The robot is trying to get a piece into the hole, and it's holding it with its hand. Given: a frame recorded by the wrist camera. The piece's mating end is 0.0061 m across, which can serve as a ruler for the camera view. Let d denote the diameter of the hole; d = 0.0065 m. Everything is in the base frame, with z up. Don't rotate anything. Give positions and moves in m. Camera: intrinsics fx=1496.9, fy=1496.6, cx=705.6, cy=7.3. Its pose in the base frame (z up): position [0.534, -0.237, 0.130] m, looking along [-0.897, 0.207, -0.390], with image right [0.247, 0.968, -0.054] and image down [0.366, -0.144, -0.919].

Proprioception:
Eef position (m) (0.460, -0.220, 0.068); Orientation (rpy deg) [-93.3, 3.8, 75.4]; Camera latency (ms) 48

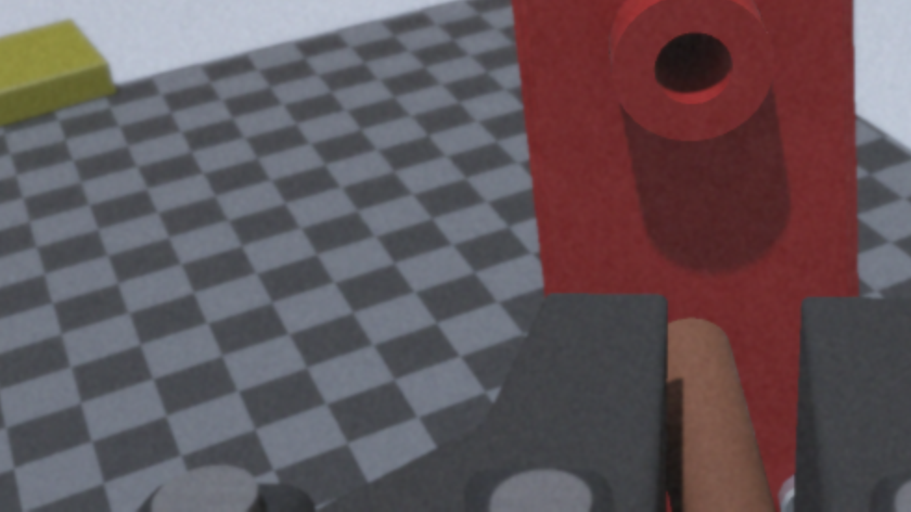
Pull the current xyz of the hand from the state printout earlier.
(0.460, -0.220, 0.068)
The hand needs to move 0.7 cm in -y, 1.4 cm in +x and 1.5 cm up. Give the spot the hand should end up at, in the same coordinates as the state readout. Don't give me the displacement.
(0.474, -0.227, 0.083)
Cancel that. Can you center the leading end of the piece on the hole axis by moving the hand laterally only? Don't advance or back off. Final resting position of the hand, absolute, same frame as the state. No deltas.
(0.461, -0.216, 0.077)
